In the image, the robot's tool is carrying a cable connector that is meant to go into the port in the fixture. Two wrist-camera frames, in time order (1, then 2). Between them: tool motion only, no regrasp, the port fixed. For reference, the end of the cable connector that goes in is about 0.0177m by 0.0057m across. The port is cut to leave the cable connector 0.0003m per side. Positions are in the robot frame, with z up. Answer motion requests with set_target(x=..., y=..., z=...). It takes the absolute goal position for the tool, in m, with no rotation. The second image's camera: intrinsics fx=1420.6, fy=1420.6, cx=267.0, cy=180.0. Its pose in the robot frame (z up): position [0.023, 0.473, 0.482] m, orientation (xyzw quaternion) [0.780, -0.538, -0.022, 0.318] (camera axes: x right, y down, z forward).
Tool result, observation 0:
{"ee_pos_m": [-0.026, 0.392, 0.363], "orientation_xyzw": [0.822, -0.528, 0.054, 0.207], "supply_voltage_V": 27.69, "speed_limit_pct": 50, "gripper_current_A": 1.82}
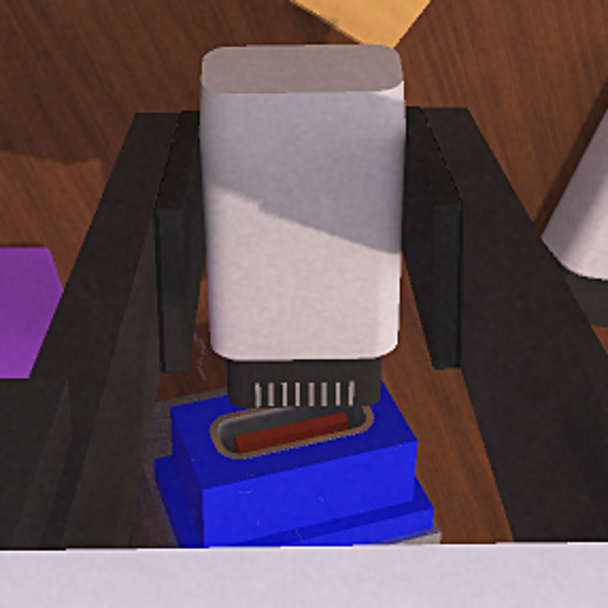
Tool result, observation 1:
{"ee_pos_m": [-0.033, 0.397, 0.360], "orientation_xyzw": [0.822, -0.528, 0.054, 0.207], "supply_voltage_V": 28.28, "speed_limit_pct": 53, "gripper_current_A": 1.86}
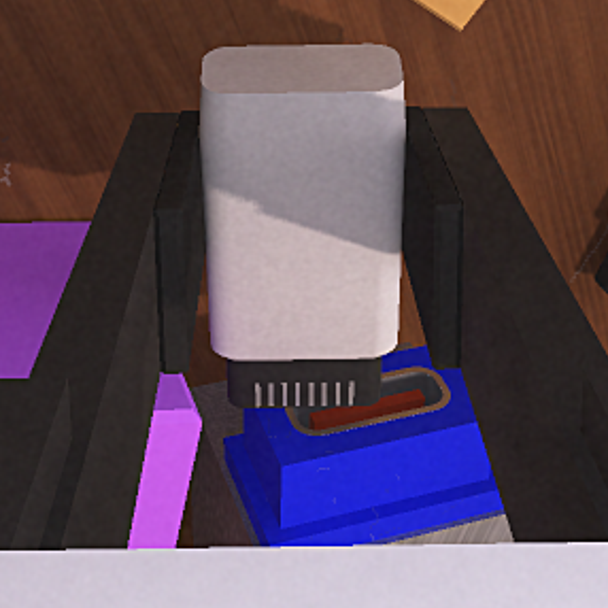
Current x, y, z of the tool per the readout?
[-0.033, 0.397, 0.360]
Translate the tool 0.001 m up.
set_target(x=-0.033, y=0.397, z=0.361)
